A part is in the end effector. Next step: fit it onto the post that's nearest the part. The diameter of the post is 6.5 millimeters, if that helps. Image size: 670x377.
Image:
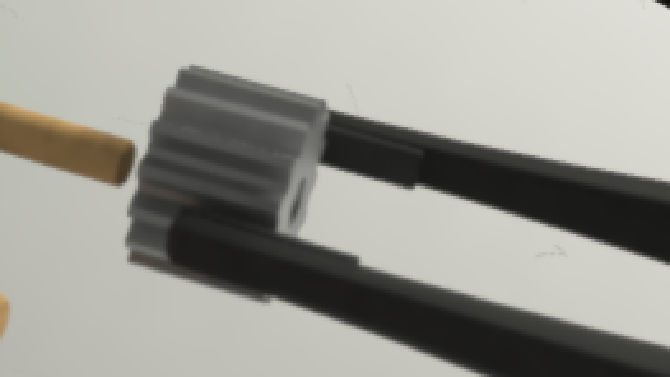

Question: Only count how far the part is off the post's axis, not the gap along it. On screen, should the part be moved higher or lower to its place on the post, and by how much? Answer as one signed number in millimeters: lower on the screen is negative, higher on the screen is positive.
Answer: -1.2 mm
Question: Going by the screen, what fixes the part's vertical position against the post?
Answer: Bring it lower
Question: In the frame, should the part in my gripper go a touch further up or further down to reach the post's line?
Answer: down
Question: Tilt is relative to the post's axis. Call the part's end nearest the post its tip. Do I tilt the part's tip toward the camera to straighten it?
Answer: No.
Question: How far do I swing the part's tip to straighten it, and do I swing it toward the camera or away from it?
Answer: 2°, away from the camera
